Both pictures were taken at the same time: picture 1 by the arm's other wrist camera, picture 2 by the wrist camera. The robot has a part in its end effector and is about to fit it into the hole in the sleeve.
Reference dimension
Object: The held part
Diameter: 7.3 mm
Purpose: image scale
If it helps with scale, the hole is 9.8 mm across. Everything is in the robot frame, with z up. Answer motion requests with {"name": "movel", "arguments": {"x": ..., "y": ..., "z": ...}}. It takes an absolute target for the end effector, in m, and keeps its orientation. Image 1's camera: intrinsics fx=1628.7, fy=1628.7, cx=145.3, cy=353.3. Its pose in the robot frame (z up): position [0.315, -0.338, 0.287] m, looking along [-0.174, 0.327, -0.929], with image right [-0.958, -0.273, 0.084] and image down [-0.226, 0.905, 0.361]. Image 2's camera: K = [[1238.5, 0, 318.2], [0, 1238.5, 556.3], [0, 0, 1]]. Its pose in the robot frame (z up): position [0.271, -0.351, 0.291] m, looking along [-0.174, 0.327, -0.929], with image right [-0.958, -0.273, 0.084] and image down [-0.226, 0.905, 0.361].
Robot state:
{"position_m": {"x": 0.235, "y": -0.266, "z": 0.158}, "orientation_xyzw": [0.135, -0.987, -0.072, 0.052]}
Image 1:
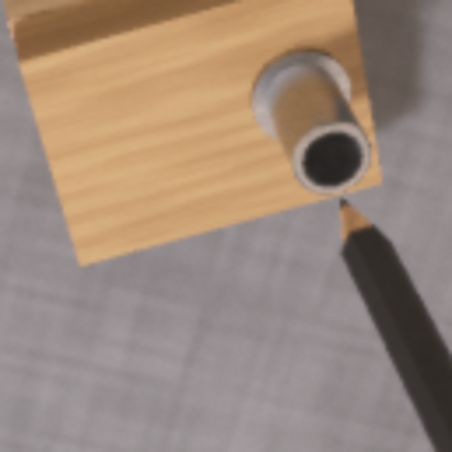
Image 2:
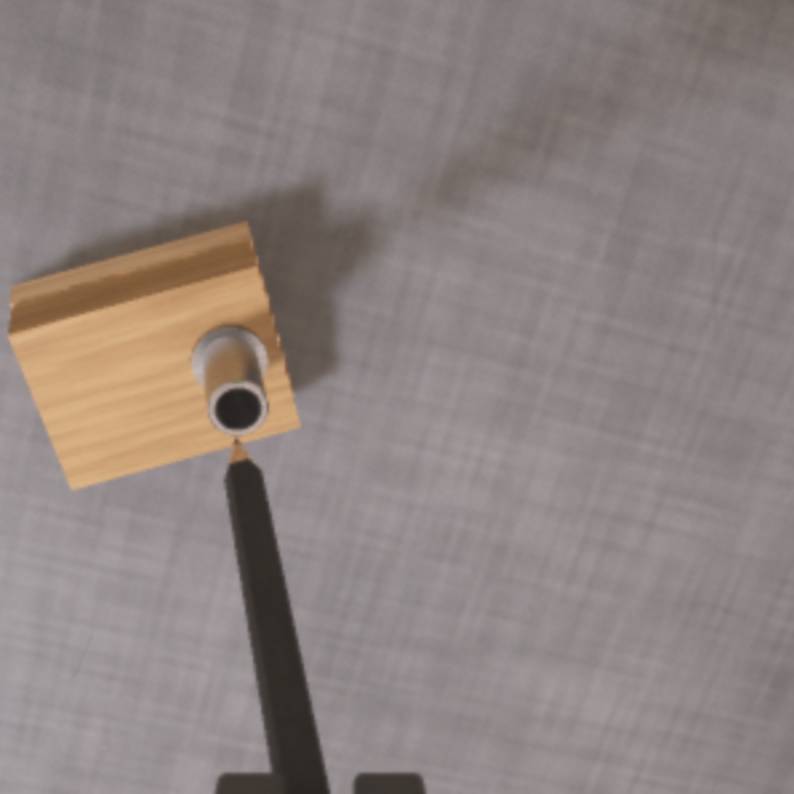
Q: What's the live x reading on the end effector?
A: 0.235
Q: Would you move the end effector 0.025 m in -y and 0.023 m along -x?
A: {"name": "movel", "arguments": {"x": 0.212, "y": -0.291, "z": 0.158}}
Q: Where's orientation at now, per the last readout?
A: [0.135, -0.987, -0.072, 0.052]
